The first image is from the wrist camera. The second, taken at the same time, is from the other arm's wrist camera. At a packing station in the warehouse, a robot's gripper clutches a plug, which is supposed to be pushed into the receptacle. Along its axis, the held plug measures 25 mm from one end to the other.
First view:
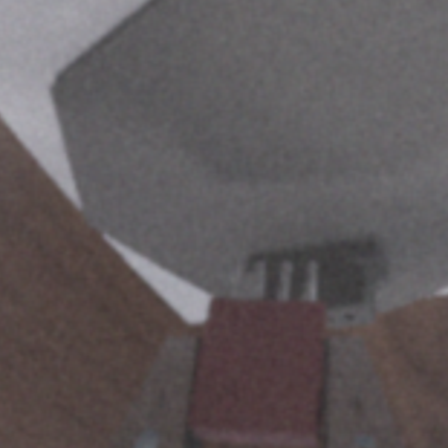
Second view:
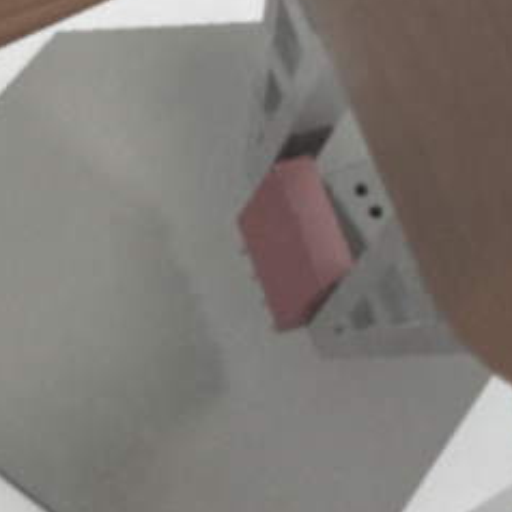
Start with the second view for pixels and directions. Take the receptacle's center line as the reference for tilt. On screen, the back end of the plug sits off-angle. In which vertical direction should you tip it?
Up

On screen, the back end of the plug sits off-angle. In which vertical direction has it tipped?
Down

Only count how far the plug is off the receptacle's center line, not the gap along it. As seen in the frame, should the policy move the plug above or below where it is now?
Above

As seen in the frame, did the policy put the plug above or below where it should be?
Below

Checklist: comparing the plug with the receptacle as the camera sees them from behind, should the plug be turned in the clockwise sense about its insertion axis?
No

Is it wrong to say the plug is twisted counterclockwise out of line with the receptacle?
Yes

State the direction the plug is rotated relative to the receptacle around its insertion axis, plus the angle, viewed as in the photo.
clockwise, 11°

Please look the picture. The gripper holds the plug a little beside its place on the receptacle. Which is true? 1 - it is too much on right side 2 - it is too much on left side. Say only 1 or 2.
2

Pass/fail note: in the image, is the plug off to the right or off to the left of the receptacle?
Off to the left

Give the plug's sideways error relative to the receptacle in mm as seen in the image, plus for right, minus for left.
-16.7 mm
